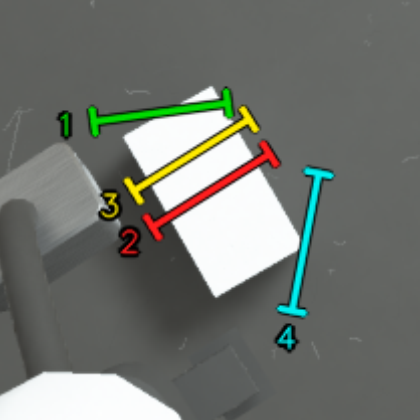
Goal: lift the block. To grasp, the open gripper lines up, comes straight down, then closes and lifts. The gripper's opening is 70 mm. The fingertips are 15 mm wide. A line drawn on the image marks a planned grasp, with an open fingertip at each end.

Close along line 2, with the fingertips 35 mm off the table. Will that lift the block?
Yes.
